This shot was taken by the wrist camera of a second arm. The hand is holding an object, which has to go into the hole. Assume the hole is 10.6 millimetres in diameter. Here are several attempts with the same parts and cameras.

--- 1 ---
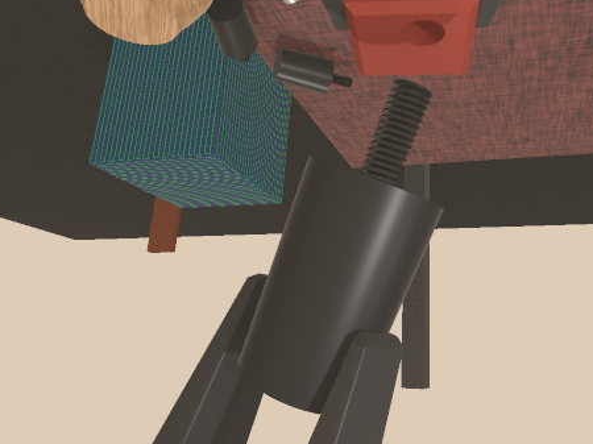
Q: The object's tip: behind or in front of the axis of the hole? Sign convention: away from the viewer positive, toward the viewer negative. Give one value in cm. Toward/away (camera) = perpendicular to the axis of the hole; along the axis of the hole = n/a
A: +0.19

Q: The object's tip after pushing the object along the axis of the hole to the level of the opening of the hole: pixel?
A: (414, 38)

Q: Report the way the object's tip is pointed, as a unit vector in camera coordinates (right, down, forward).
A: [0.37, -0.93, 0.01]

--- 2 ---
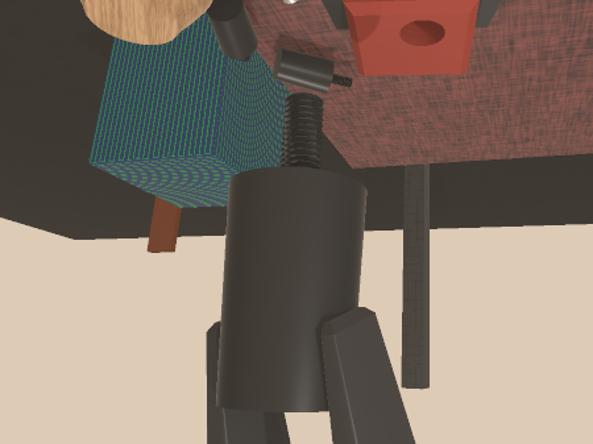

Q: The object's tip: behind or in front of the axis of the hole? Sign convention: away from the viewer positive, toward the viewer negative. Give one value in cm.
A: +1.57

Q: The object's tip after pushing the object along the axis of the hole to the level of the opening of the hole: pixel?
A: (307, 63)

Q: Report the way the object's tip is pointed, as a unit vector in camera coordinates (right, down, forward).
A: [0.03, -0.96, 0.28]

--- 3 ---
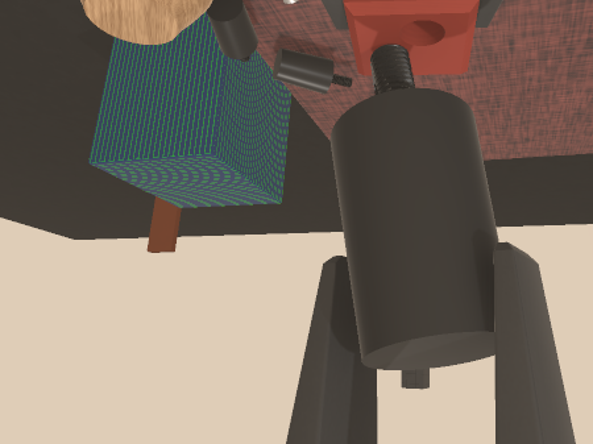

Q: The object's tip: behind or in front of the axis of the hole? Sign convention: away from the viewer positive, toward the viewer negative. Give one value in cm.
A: +0.82

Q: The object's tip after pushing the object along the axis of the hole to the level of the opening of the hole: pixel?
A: (389, 52)

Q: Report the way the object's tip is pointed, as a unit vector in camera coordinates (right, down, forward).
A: [-0.11, -0.87, 0.47]

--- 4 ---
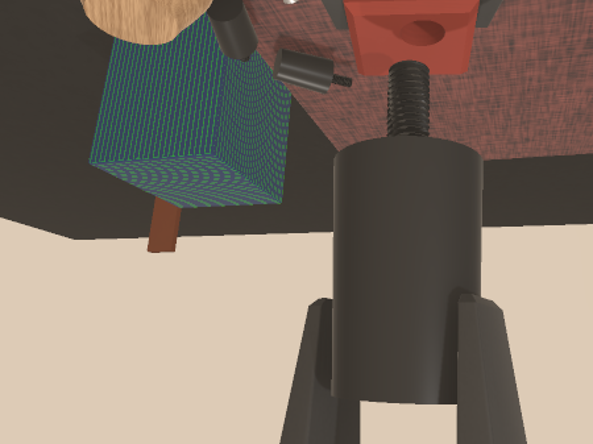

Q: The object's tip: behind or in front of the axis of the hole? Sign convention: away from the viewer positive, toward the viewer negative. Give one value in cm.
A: +0.34

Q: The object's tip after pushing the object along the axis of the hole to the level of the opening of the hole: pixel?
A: (409, 41)

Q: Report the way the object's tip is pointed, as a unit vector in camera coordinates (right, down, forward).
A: [0.04, -0.96, 0.29]

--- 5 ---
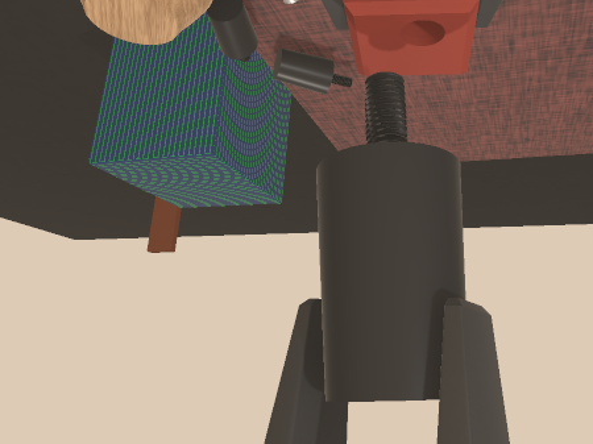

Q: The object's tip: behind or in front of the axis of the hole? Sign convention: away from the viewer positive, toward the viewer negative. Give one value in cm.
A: +0.81

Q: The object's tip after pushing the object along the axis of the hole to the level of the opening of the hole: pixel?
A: (385, 52)

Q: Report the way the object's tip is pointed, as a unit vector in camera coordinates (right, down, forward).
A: [-0.02, -0.94, 0.33]
